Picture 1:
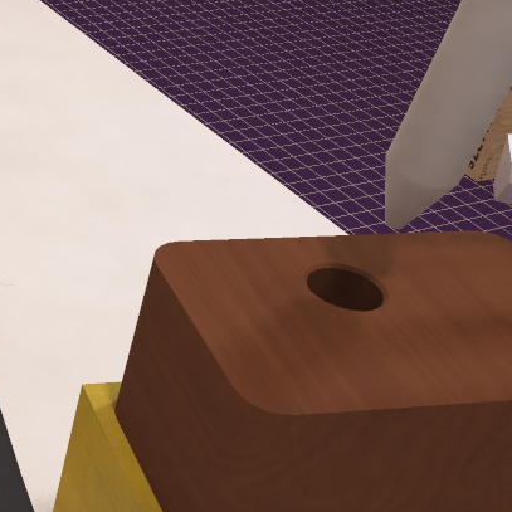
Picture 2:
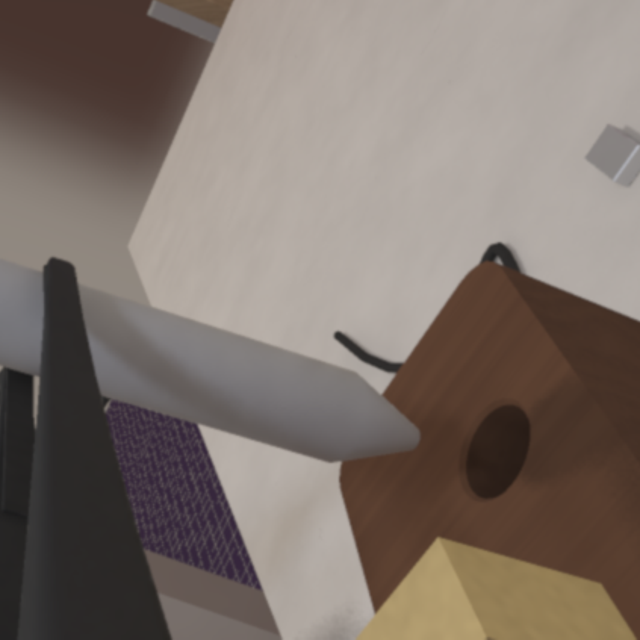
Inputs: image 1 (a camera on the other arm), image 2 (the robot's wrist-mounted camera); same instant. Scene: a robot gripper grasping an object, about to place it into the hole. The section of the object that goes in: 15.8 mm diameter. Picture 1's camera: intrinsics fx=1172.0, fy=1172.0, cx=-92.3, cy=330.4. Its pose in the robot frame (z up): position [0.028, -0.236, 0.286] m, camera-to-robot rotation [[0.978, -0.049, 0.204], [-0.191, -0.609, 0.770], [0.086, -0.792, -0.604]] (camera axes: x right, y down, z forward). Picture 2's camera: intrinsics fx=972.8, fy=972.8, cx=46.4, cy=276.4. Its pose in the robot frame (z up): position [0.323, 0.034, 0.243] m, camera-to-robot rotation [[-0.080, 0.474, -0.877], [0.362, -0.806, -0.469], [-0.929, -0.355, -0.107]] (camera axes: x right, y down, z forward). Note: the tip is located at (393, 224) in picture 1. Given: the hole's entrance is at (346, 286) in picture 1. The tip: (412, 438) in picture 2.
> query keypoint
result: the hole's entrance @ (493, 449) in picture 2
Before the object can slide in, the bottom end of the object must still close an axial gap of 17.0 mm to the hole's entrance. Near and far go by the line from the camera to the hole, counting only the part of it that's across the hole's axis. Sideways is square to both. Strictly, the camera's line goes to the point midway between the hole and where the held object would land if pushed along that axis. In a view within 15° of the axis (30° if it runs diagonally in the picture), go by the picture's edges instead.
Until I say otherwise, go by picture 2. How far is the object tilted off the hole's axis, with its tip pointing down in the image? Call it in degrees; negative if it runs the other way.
-3.3
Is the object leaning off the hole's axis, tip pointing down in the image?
No
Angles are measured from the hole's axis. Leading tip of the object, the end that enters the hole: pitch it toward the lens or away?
Toward the lens
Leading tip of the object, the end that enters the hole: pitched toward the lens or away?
Away
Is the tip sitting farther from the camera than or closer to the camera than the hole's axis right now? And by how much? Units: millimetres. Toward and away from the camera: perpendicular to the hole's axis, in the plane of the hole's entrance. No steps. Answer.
Closer, 4.4 mm
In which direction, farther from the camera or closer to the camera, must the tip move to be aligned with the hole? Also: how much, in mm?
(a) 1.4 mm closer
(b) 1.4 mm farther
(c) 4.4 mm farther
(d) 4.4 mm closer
c
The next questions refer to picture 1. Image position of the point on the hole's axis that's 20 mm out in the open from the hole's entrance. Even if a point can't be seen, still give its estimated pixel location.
(374, 211)
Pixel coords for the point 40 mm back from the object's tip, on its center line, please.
(479, 56)
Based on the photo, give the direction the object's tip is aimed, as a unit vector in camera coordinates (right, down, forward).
[-0.19, 0.79, 0.58]
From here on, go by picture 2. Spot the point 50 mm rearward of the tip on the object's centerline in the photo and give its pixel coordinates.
(142, 355)
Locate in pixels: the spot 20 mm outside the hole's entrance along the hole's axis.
(391, 410)
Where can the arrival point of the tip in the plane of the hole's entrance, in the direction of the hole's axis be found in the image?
(500, 472)
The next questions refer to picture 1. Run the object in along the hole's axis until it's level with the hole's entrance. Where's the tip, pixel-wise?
(368, 287)
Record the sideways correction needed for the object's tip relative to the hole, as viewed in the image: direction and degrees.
Right, 5.0°
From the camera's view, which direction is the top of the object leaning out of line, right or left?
Right
